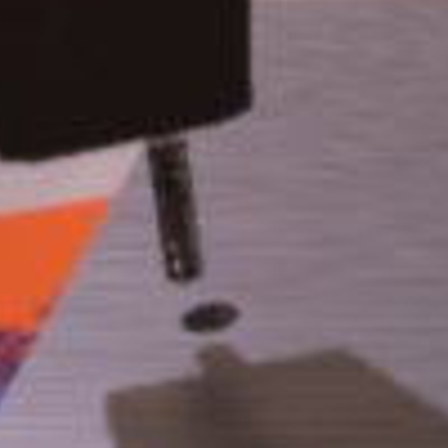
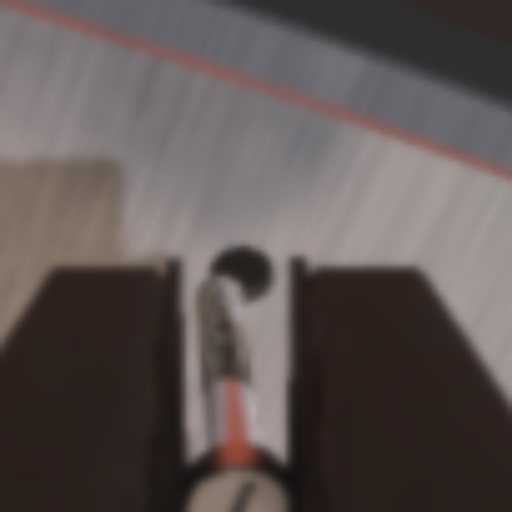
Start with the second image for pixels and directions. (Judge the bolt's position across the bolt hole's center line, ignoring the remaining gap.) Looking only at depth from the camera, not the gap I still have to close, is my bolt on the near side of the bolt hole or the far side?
It's on the near side.

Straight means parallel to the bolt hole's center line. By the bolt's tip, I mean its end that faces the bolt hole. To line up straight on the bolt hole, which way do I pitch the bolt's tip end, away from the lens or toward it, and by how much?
Away from the lens, 2°

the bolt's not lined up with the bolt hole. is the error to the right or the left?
to the left

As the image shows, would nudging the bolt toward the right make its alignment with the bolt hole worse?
No

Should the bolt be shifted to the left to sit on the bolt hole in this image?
No

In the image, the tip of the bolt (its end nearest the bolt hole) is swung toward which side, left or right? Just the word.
left

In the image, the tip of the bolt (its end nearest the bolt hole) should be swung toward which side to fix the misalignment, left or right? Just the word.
right

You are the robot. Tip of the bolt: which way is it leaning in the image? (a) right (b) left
b
